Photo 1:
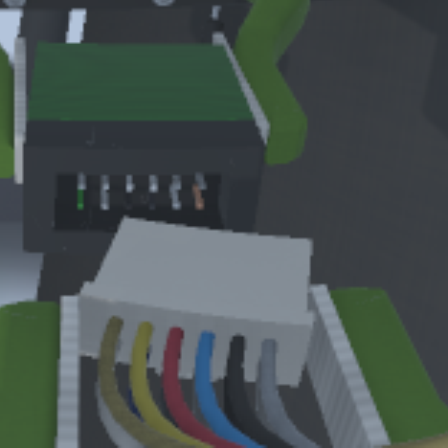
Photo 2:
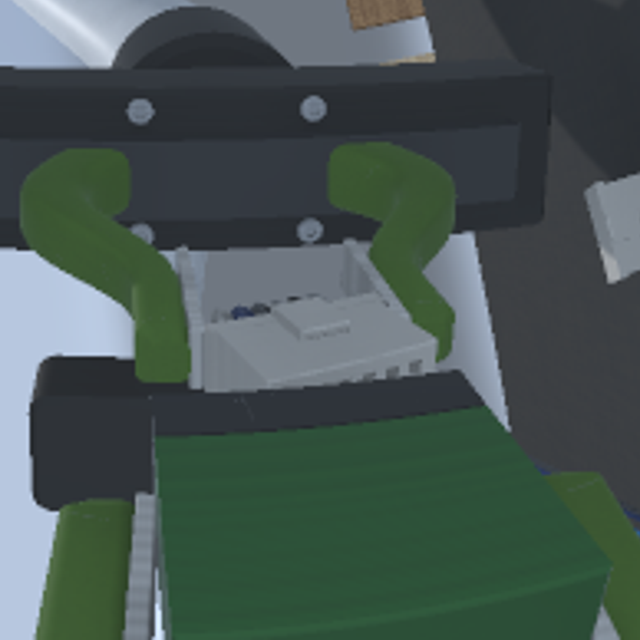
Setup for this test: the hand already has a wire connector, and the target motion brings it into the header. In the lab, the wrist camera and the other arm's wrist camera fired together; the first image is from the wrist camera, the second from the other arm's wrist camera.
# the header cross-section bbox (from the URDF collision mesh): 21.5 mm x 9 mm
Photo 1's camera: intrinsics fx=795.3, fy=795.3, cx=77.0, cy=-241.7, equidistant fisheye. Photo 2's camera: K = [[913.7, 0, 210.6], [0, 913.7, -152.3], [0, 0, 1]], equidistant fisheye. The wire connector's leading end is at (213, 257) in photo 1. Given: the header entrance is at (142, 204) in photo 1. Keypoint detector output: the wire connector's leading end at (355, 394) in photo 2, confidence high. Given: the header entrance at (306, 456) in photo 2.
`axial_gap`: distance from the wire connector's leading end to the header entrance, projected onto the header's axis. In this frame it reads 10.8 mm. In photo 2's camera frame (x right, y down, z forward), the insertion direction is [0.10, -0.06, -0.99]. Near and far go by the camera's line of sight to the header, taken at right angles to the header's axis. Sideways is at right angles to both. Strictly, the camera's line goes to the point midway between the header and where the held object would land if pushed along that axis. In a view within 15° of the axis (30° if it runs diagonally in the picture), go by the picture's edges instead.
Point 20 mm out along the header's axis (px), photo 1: (154, 310)
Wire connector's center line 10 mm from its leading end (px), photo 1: (199, 312)
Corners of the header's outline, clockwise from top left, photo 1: (54, 173), (232, 173), (224, 229), (53, 230)
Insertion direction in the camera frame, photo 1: [0.01, -0.06, 1.00]
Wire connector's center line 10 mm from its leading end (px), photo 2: (312, 358)
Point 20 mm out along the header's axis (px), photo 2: (273, 363)
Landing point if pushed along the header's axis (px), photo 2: (382, 446)
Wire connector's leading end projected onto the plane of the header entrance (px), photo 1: (201, 205)

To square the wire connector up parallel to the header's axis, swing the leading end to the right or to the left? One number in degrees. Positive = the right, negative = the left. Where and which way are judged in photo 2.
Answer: -15

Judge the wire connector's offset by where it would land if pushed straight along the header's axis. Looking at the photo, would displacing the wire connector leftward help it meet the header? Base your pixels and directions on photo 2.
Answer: Yes
